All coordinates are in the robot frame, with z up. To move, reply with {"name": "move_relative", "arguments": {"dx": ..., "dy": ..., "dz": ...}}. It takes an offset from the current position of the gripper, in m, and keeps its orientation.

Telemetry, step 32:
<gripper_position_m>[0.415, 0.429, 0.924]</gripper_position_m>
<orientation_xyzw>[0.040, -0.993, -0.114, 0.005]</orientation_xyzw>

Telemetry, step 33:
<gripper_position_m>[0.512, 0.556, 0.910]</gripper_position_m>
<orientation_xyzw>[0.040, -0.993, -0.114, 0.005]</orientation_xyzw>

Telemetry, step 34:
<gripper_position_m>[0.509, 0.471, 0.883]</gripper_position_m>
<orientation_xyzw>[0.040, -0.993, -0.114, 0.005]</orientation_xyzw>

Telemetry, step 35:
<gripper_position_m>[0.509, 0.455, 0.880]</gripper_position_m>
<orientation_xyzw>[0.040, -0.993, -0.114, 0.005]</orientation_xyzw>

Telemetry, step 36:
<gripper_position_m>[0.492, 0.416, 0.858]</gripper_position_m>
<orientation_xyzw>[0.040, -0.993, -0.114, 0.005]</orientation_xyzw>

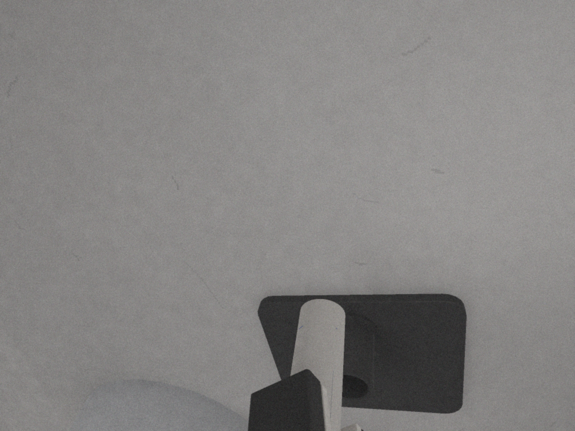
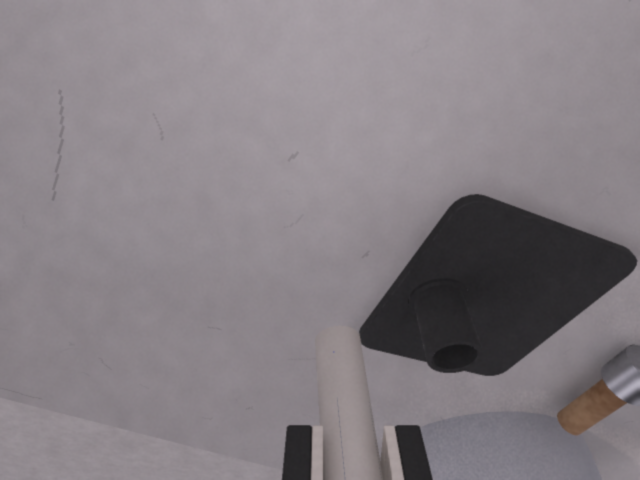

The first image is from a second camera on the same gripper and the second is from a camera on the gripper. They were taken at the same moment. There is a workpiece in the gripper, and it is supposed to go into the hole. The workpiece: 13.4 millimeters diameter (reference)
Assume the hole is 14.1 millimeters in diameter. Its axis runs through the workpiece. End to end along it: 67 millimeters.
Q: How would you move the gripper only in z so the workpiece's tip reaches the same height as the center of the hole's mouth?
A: {"name": "move_relative", "arguments": {"dx": 0.000, "dy": 0.000, "dz": -0.002}}
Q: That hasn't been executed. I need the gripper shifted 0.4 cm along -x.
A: {"name": "move_relative", "arguments": {"dx": -0.004, "dy": 0.000, "dz": 0.000}}
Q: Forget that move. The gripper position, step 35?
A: [0.509, 0.455, 0.880]
